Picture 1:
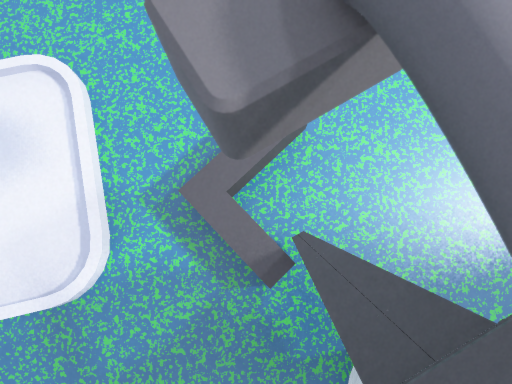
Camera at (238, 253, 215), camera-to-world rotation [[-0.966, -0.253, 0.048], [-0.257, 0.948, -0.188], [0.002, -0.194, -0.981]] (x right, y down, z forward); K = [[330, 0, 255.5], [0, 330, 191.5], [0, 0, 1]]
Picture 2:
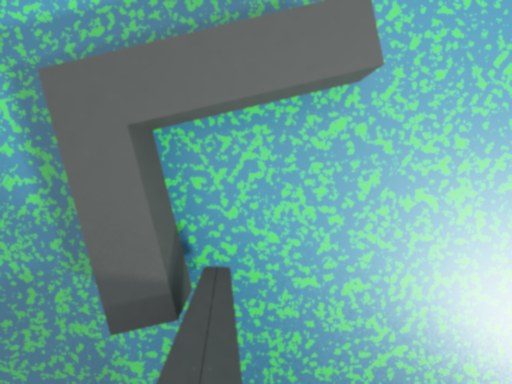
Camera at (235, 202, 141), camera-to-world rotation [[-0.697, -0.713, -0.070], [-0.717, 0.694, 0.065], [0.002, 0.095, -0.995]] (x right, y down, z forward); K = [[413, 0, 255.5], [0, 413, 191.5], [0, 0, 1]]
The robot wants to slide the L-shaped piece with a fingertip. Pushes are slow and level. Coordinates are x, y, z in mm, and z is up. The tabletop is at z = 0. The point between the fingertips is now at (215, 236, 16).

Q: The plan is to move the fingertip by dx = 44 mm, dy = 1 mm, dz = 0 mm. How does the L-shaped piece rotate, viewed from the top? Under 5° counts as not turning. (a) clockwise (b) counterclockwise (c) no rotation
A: a
